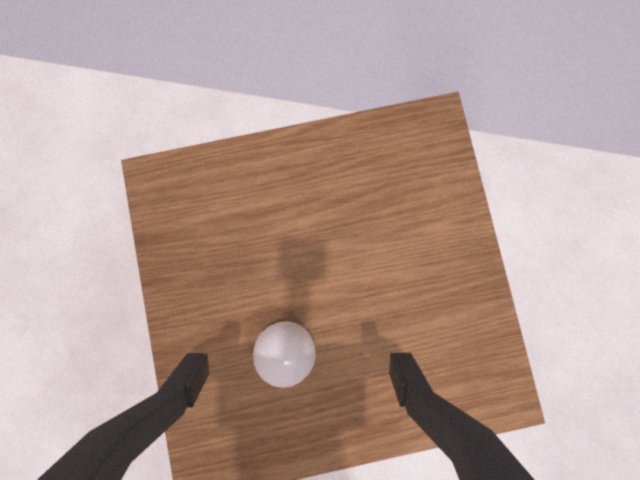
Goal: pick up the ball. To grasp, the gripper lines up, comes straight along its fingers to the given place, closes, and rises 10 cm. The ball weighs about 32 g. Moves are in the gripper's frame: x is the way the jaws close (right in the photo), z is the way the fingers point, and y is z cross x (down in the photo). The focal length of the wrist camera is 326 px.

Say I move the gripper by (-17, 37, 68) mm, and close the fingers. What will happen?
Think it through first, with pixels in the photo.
Open fingertips: (220, 349) and (344, 348)
Their height above the table: 30 mm
Way in: clear.
The fingers overlap it by 18 mm from their tips.
Width at the pads: 44 mm
Once gripped, the pads press on it about 10° from head-on.
Weight: about 32 g
Center of mass: (284, 353)
The pads can hold that.
Answer: It's held firmly, and lifts cleanly.

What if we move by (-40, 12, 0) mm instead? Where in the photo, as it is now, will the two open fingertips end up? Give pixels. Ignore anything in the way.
(132, 383) and (310, 383)

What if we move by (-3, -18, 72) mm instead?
(236, 277) and (365, 277)

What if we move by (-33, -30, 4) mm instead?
(139, 305) and (324, 305)

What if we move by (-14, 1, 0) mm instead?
(181, 365) and (362, 365)

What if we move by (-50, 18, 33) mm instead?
(147, 355) and (295, 354)

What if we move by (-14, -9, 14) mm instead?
(189, 331) and (358, 331)

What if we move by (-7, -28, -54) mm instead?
(124, 390) and (407, 390)

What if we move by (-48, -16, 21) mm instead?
(132, 314) and (296, 314)
